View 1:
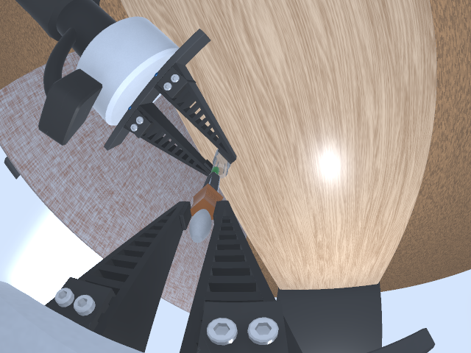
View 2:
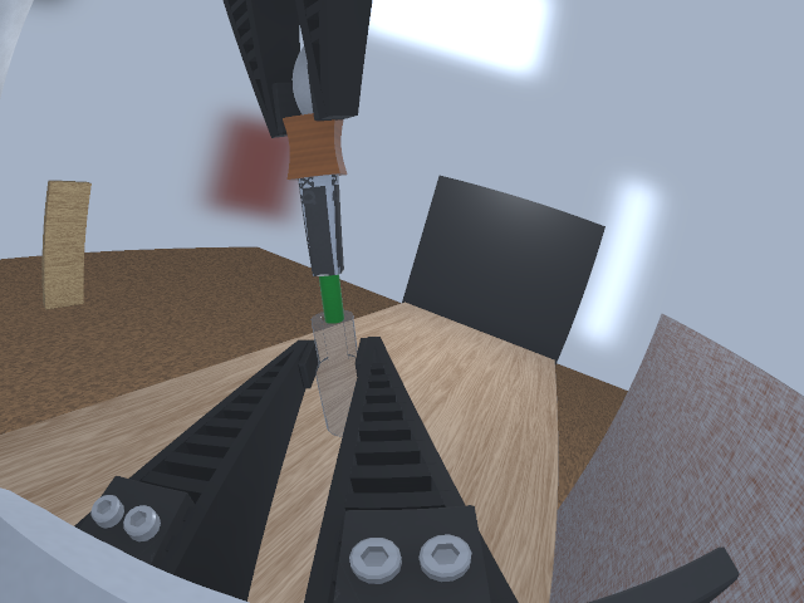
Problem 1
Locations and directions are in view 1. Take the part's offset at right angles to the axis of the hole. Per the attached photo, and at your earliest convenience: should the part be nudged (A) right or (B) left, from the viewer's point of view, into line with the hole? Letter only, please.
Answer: A
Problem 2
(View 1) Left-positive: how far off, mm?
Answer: 3.3 mm
